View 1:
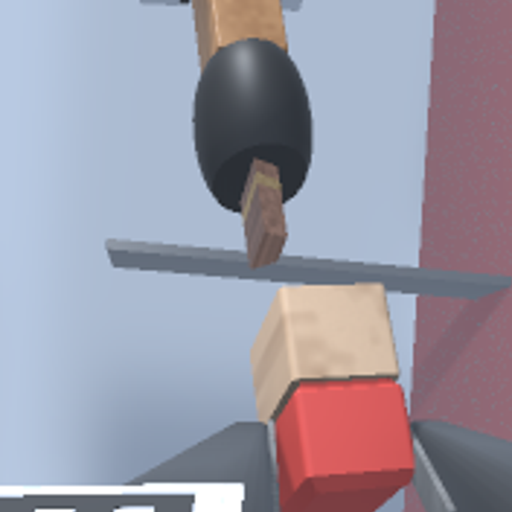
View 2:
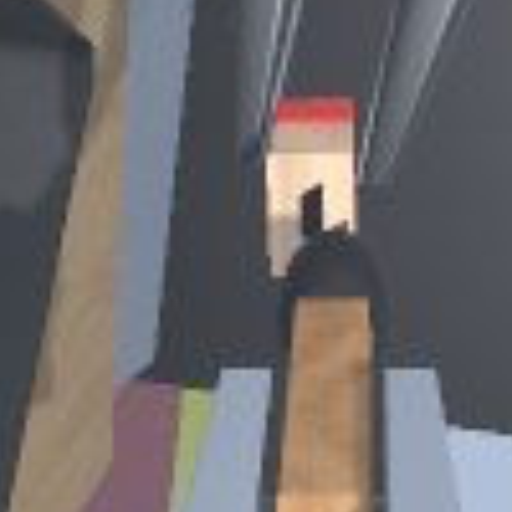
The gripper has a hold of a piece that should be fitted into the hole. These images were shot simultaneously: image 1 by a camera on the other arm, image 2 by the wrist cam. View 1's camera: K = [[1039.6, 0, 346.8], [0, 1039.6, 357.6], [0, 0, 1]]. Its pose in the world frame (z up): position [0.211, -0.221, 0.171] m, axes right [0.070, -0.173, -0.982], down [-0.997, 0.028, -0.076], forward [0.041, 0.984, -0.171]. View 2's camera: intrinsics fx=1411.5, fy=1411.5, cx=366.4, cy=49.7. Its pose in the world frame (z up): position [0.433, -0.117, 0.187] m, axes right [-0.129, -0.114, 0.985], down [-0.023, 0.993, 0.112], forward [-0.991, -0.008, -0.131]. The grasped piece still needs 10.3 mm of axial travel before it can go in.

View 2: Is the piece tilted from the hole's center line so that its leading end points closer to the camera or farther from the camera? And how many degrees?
0.0°
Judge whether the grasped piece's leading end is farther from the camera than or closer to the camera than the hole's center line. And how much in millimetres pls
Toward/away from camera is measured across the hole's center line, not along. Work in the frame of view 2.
0.3 mm farther
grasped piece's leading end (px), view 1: [269, 250]
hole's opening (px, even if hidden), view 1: [313, 321]
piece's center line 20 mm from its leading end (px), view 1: [250, 118]
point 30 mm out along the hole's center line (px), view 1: [282, 117]
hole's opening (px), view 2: [311, 216]
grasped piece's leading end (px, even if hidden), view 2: [337, 251]
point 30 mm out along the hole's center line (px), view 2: [302, 317]
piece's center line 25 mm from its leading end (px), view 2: [333, 342]
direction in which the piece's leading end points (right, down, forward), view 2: [0.00, -0.33, 0.94]
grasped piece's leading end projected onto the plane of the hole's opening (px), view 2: [338, 219]
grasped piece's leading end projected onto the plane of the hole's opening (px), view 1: [280, 324]
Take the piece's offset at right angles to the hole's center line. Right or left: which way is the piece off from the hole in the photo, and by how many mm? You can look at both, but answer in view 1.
Left, 4.1 mm
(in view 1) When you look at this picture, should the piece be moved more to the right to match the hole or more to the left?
right
